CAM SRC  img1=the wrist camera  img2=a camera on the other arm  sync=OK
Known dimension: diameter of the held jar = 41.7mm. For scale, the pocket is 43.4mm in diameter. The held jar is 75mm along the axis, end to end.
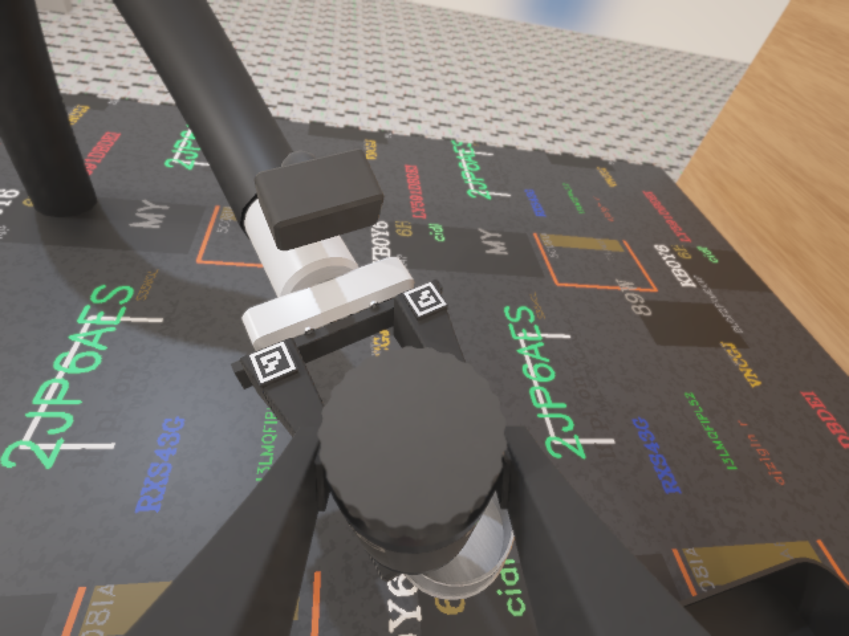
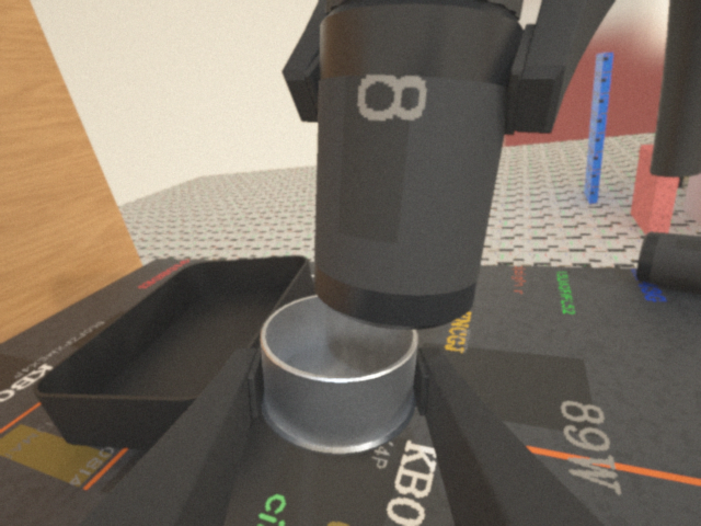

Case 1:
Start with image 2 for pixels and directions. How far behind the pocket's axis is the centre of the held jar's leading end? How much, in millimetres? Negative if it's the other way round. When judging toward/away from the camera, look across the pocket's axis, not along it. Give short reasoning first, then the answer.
Image 2: leading end at (391, 294), pocket at (339, 328)
Image 1: leading end at (413, 506), pocket at (454, 515)
Let g be the gap along the axis, d the offset away from image 2's camera, and s the offset to the right in image 2
s ≈ 14.2 mm
In image 2 it looks 9.1 mm out along the axis: 0.84 g + 0.53 d - 0.04 s = 9.1
In image 1 it looks -1.8 mm out along the axis: 0.26 g - 0.7 d - 0.66 s = -1.8
Solving: g = 14.9 mm, d = -5.3 mm
Answer: -5.3
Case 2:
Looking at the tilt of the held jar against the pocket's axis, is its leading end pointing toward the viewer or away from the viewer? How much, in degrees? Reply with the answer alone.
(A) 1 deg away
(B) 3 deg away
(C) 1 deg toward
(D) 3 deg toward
D
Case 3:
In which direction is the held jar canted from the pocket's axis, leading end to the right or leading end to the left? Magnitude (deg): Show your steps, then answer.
Leading end at (391, 294)
50 mm back along its center line: (412, 89)
If it were straight, that would be at (406, 88)
The difference has a component of 7.7 px to the right
At about 4.57 px/mm, that's 7.7 / 4.57 = 1.7 mm
Its back end leans asin(1.7 / 50) = 2° that way, so its leading end points to the left
Answer: Left, 2 deg
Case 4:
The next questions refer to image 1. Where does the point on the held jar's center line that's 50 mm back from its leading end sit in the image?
(413, 463)
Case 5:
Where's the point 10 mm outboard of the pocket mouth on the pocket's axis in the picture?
(456, 507)
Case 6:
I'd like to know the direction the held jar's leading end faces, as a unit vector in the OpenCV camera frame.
[-0.02, 0.56, 0.83]
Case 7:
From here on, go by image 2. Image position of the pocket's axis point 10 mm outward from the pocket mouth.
(340, 298)
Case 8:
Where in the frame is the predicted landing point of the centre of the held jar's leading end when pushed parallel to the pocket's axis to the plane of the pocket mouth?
(388, 341)
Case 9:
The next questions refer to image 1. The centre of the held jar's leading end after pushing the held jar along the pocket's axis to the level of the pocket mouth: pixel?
(413, 518)
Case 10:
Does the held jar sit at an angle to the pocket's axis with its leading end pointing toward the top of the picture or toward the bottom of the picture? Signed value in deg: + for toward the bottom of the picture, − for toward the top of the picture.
-3
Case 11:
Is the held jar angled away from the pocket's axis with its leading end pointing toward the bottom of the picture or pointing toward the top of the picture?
Up
